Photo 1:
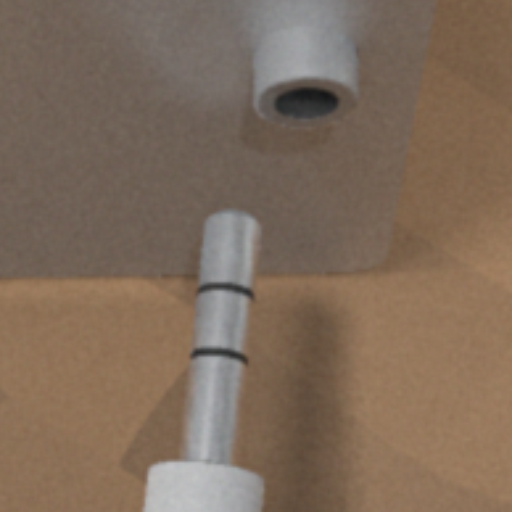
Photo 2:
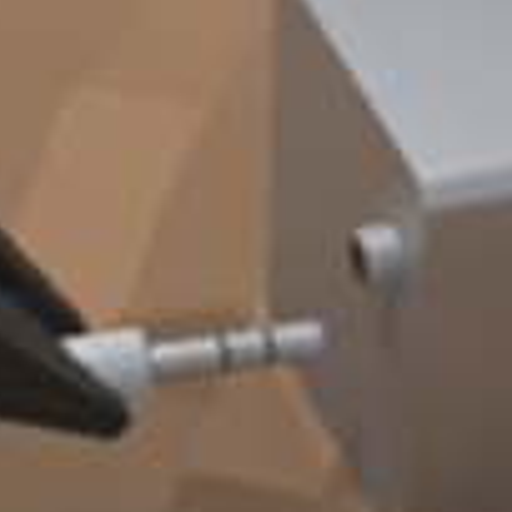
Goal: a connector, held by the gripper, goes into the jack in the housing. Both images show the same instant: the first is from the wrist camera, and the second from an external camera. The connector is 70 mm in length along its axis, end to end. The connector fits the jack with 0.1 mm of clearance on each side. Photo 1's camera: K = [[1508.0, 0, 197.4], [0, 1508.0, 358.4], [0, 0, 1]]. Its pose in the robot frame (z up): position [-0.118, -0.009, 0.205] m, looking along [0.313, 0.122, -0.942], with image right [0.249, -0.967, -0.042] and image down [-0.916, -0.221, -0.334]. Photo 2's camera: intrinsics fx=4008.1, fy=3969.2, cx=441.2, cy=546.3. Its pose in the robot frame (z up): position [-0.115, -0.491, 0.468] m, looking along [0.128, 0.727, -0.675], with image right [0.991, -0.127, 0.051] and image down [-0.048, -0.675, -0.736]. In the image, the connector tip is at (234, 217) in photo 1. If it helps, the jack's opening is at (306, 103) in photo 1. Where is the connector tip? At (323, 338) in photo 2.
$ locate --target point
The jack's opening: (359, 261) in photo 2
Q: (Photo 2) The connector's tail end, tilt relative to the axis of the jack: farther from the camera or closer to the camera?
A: Farther
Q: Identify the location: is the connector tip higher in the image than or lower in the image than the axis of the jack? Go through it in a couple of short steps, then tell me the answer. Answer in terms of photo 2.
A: Leading end at (323, 338), jack at (359, 261)
Gap along the axis ≈ 2.6 mm
Pushed straight in, it lands at (337, 334)
Its miss has a component of 67.5 px down in the image
Scale that way ≈ 6.15 px/mm
Offset = 67.5 / 6.15 = 11.0 mm
Answer: Lower
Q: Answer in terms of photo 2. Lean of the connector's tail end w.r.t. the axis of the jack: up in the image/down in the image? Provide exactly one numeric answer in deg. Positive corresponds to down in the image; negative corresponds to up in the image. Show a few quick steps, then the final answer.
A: Leading end at (323, 338)
30 mm back along its center line: (143, 365)
If it were straight, that would be at (148, 374)
The difference has a component of 9.6 px up in the image
At about 6.14 px/mm, that's 9.6 / 6.14 = 1.6 mm
Its tail end leans asin(1.6 / 30) = 3° that way, so its leading end points down in the image
Answer: -3
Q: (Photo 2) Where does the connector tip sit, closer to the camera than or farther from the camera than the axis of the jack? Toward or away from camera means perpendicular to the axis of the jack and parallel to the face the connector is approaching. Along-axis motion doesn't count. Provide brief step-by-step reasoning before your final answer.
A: Photo 2: leading end at (323, 338), jack at (359, 261)
Photo 1: leading end at (234, 217), jack at (306, 103)
Let g be the gap along the axis, d the offset away from photo 2's camera, and s the offset downward in photo 2
s ≈ 11.0 mm
In photo 2 it looks 8.3 mm out along the axis: 0.95 g + 0.3 d = 8.3
In photo 1 it looks -8.5 mm across the axis (right is positive): -0.78 d + 0.63 s = -8.5
Solving: g = 2.5 mm, d = 19.8 mm
Answer: Farther
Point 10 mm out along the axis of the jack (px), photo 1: (308, 194)
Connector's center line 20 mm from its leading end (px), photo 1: (215, 387)
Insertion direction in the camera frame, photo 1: [0.00, -0.94, 0.33]
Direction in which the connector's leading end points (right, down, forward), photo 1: [0.11, -0.95, 0.31]
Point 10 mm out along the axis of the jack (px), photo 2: (300, 273)
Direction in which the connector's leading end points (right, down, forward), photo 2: [0.96, -0.16, 0.22]
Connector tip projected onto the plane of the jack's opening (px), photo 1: (233, 197)
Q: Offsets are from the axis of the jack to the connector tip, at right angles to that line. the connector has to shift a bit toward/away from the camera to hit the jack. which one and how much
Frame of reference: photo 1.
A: toward, 21.2 mm
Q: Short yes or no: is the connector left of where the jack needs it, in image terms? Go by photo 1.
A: Yes
